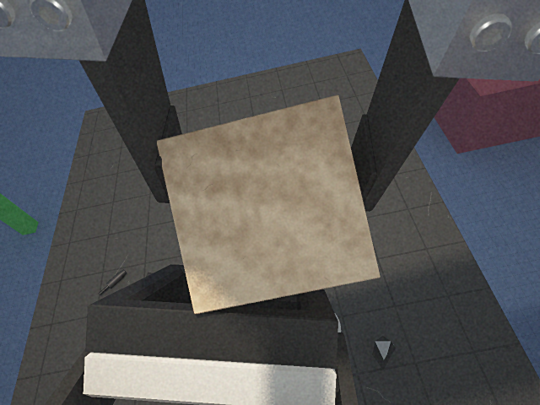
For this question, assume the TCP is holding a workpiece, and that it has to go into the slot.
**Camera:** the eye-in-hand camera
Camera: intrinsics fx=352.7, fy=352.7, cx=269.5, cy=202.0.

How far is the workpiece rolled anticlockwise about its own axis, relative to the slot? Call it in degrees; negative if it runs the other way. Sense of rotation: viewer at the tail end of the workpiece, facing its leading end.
-3
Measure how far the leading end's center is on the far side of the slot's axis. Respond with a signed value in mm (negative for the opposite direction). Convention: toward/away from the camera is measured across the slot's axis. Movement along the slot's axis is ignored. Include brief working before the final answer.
Leading end at (289, 276), slot at (231, 284)
Gap along the axis ≈ 6.4 mm
Pushed straight in, it lands at (288, 297)
Its miss has a component of 11.1 px nearer to the camera
Scale that way ≈ 0.76 px/mm
Offset = 11.1 / 0.76 = 14.6 mm
So: -14.6
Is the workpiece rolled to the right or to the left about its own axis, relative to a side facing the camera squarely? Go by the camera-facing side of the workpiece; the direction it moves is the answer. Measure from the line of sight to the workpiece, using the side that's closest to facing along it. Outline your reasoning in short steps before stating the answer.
Across its leading end, its midline runs from (217, 290) to (364, 261)
Square to the camera, that would run from (216, 292) to (363, 259)
So it's rolled about 5° to the left
So: Left
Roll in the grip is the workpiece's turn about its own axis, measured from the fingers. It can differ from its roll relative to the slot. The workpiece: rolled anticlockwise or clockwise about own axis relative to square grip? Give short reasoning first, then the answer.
Across its leading end, its midline runs from (217, 290) to (364, 261)
Square in the fingers, that would run from (216, 293) to (362, 259)
So it's rolled about 7° clockwise
So: Clockwise
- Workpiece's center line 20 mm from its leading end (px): (274, 211)
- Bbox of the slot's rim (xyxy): [134, 268, 302, 308]
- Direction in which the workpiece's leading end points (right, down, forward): [0.22, 0.98, -0.02]
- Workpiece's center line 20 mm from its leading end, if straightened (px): (292, 209)
